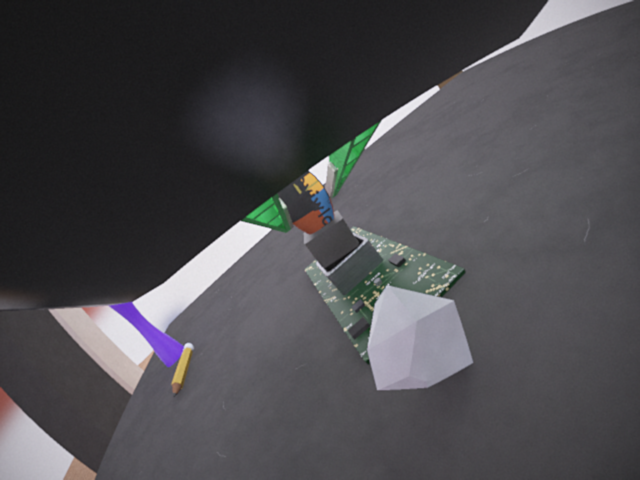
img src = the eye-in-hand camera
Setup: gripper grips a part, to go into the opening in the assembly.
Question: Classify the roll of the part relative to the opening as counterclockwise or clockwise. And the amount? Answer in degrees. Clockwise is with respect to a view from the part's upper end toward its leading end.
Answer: Clockwise, 11°
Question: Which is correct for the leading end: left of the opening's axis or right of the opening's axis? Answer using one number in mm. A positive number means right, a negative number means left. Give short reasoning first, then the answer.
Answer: Leading end at x=338, y=250, opening at x=339, y=252
Gap along the axis ≈ 1.1 mm
Pushed straight in, it lands at x=340, y=251
Its miss has a component of 0.2 px right
Scale that way ≈ 1.75 px/mm
Offset = 0.2 / 1.75 = 0.1 mm
So: 0.1
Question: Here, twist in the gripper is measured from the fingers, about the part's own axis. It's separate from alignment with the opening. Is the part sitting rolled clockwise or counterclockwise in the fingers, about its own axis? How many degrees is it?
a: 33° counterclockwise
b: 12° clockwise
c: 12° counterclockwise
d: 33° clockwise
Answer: b
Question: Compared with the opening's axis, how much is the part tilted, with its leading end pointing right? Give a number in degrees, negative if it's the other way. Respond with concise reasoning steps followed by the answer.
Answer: Leading end at x=338, y=250
30 mm back along its center line: x=308, y=207
If it were straight, that would be at x=305, y=210
The difference has a component of 4.6 px right
At about 1.83 px/mm, that's 4.6 / 1.83 = 2.5 mm
Its upper end leans asin(2.5 / 30) = 5° that way, so its leading end points left
So: -5
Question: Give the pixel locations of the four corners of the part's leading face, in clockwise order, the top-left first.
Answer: x=320, y=255, x=352, y=234, x=359, y=245, x=323, y=268
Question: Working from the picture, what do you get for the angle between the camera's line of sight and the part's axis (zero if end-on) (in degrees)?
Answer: 71°
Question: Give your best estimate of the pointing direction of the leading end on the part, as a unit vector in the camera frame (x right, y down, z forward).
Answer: [0.56, 0.79, 0.26]
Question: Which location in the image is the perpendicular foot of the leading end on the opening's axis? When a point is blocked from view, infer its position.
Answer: x=338, y=250
